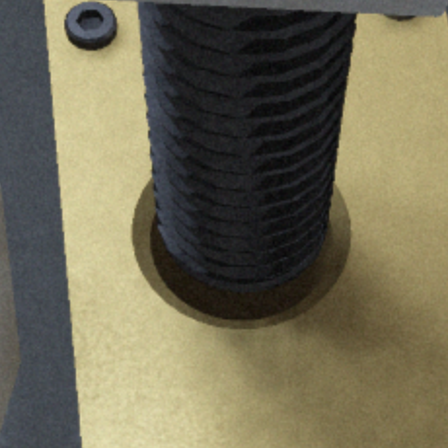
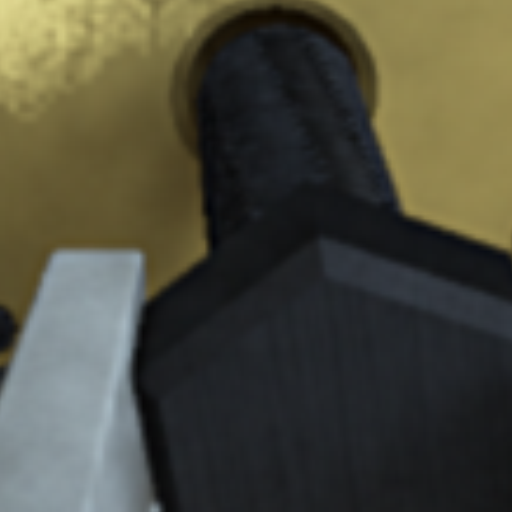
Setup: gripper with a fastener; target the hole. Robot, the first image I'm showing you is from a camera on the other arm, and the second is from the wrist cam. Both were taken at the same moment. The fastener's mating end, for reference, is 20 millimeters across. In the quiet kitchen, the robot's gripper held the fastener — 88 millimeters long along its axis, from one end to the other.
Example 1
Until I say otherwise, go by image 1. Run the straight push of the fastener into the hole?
Yes. It's lined up and straight, so push it straight in.
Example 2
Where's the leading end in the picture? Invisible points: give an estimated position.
(242, 219)
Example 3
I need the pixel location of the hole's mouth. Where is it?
(241, 229)
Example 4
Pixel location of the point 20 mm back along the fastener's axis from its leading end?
(245, 123)
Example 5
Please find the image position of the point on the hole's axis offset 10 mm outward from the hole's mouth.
(242, 185)
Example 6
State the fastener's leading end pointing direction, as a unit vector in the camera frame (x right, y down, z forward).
[-0.04, 0.46, 0.88]
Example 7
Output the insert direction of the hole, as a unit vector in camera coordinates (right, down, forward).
[-0.04, 0.47, 0.88]
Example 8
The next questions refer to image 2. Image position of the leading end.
(277, 101)
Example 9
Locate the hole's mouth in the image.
(274, 94)
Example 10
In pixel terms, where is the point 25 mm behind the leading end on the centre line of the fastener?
(292, 173)
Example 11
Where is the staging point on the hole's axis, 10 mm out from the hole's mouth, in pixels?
(280, 121)
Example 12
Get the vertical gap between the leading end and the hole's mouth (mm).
2
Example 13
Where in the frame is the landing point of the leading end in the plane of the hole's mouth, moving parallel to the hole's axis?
(275, 95)
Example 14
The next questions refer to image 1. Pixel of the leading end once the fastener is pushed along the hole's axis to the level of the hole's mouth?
(242, 228)
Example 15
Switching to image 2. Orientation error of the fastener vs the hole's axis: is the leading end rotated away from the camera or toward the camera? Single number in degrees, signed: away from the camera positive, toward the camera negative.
0
